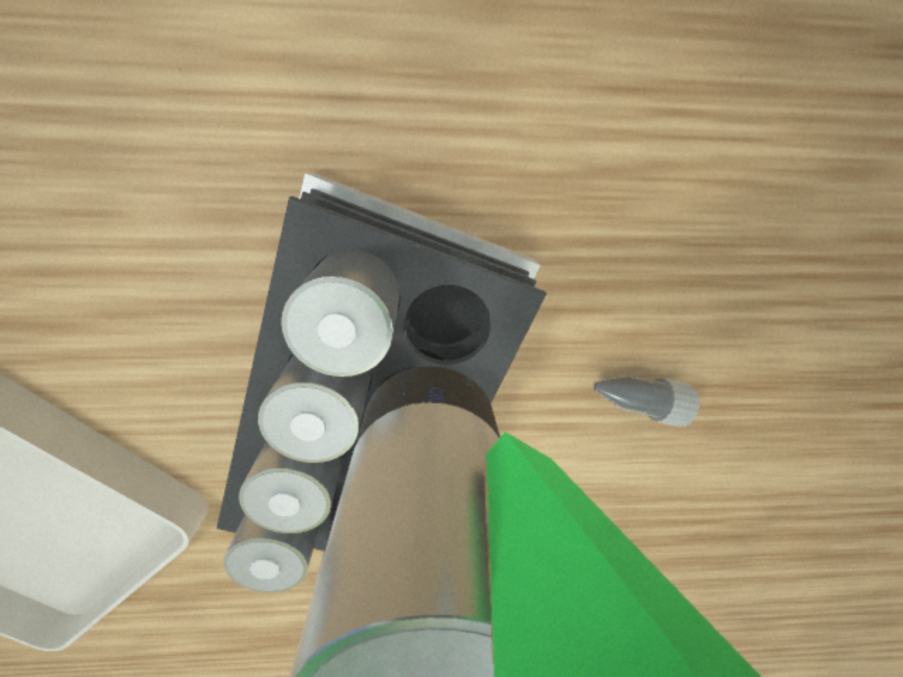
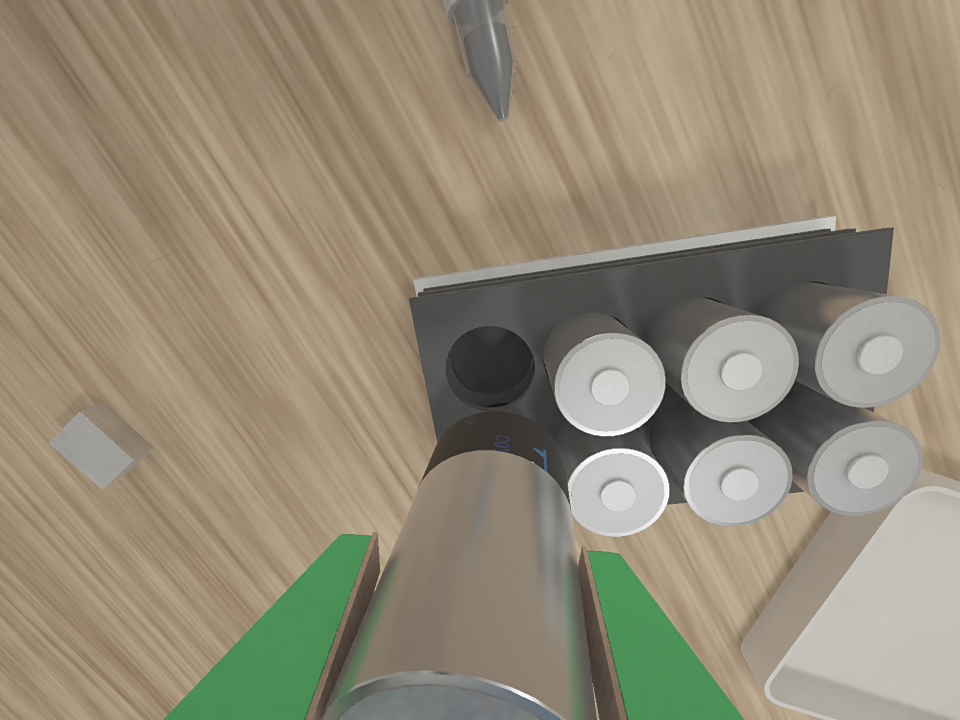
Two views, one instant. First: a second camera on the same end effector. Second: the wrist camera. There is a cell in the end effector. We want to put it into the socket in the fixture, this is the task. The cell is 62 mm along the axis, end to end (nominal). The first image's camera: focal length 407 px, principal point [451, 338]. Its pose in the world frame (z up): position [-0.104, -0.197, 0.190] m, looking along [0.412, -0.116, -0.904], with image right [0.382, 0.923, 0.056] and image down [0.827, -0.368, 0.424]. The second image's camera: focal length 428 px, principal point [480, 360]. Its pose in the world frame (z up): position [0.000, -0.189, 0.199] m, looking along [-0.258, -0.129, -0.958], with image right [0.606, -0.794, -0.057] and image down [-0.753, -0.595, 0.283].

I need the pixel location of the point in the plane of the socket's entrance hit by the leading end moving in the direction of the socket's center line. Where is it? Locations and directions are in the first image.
[428, 327]

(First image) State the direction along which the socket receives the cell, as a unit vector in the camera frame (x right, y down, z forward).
[-0.06, -0.42, 0.90]

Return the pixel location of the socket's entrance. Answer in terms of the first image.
[447, 326]

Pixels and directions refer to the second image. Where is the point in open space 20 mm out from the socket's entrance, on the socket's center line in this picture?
[488, 388]

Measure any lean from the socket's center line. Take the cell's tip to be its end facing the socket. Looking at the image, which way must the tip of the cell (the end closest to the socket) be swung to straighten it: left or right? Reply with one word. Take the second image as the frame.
left

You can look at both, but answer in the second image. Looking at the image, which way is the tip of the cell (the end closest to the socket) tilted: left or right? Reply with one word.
right

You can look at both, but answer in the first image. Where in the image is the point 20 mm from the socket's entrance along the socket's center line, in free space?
[450, 349]

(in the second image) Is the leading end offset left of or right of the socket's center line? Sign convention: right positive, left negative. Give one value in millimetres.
4.4

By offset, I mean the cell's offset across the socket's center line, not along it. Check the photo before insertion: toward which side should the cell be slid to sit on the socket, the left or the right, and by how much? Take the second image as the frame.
The left, 4.4 mm

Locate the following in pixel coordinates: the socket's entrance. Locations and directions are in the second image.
[490, 369]

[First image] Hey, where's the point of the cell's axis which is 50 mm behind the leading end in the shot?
[429, 621]

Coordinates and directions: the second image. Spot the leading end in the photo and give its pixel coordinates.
[497, 471]

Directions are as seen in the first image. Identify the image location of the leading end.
[429, 424]

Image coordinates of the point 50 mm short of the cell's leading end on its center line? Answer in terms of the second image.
[468, 679]

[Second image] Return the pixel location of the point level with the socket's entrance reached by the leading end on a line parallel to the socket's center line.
[500, 385]

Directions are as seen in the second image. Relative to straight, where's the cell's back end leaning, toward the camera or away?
It's leaning away from the camera.

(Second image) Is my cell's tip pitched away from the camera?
No.

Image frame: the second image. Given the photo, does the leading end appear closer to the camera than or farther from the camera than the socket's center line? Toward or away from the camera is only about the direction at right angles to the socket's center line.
farther

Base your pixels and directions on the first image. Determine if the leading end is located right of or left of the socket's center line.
left

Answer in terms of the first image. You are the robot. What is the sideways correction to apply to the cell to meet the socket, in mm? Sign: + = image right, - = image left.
+7.6 mm
